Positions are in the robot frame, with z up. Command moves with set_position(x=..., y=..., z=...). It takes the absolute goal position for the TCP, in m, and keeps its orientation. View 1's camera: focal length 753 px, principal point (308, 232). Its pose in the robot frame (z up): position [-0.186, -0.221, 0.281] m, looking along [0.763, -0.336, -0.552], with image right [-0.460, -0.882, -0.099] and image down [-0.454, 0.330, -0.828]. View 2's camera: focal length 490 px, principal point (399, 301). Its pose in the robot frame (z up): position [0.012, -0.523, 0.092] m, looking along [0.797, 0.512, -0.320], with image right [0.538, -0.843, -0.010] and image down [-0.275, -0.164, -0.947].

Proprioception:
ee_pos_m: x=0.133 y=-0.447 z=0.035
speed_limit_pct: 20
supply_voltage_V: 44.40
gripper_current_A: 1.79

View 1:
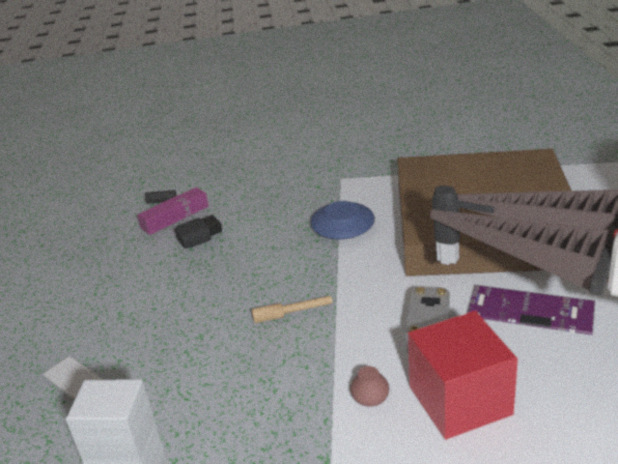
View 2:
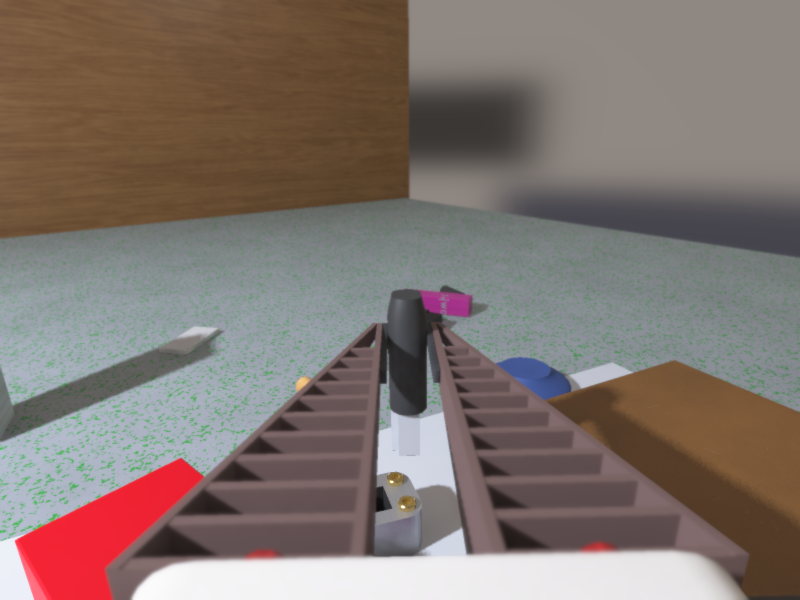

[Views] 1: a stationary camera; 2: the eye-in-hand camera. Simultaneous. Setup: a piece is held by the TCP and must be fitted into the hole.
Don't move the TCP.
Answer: set_position(x=0.133, y=-0.447, z=0.035)

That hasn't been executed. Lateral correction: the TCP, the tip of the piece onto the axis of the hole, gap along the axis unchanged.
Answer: set_position(x=0.134, y=-0.434, z=0.035)

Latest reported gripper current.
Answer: 1.79 A
